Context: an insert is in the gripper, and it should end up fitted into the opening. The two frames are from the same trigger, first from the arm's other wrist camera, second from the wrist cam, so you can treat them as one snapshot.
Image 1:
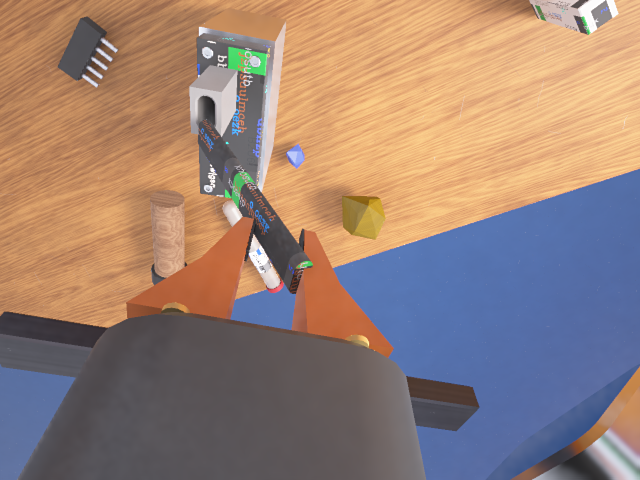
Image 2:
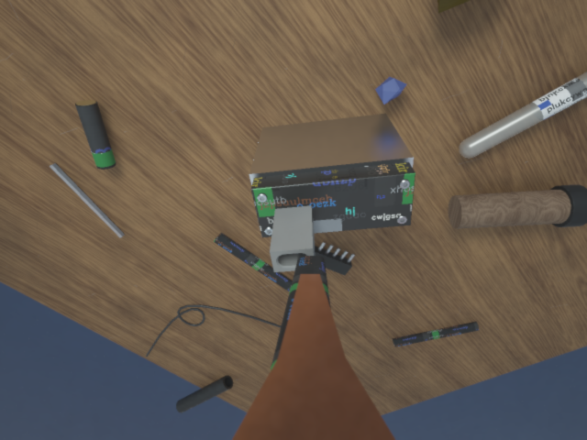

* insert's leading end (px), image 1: (204, 133)
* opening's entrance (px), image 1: (205, 113)
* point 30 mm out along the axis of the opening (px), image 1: (186, 140)
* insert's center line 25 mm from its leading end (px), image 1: (222, 160)
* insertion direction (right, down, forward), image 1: [0.01, -0.61, 0.79]
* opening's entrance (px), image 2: (292, 260)
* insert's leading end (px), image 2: (311, 261)
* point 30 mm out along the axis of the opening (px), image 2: (290, 310)
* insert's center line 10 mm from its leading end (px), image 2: (310, 266)
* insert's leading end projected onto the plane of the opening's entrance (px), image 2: (310, 259)
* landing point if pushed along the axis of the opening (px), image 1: (205, 132)
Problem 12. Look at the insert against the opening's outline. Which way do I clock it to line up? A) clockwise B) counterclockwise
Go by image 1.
B
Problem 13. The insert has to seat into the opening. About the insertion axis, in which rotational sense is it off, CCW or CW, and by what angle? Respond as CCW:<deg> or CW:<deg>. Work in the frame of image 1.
CW:5
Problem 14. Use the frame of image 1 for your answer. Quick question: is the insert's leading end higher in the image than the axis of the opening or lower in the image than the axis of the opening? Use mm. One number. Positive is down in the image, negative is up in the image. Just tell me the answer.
+8.6
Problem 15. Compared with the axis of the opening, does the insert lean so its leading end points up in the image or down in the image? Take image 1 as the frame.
up
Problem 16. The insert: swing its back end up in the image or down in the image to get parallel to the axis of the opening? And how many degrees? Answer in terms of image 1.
6° up
